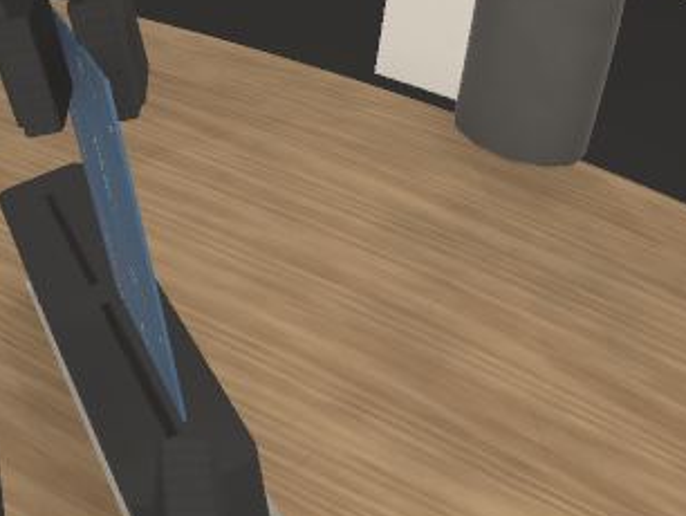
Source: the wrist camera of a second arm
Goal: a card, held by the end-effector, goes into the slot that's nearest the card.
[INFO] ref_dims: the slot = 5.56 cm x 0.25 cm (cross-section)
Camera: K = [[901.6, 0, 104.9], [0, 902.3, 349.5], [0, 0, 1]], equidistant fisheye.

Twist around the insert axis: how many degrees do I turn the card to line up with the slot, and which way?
2°, counterclockwise

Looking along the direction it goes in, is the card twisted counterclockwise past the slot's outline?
No.

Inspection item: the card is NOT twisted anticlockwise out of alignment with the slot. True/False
True

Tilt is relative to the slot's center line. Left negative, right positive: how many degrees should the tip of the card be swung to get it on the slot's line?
2°

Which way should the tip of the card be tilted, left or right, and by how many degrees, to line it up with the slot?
Right, 2 degrees

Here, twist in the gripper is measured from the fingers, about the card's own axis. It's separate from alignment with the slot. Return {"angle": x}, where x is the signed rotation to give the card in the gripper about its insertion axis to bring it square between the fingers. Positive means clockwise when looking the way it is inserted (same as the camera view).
{"angle": 21}

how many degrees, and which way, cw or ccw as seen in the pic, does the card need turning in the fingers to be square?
21° cw

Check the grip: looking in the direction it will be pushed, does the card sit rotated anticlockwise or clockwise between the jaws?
It sits rotated anticlockwise between the jaws.

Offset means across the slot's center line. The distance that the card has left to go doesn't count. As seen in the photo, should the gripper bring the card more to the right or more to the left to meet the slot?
It should bring it more to the left.

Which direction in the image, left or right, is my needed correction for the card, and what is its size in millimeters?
Left, 4.4 mm

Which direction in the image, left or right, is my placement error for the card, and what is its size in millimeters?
Right, 4.4 mm

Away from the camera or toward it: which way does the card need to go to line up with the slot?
away

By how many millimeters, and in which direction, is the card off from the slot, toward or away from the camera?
7.0 mm toward the camera

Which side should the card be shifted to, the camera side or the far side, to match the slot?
The far side, 7.0 mm.
